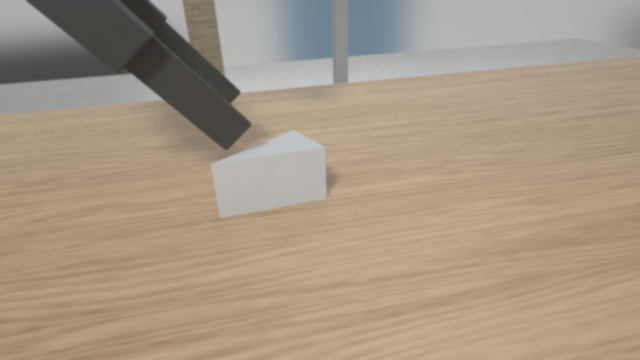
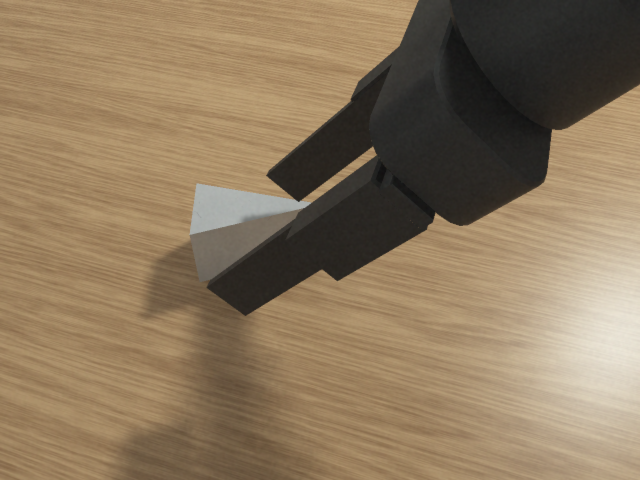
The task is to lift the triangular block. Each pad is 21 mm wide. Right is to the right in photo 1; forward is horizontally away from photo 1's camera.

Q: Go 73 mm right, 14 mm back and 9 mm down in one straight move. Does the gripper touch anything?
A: No.
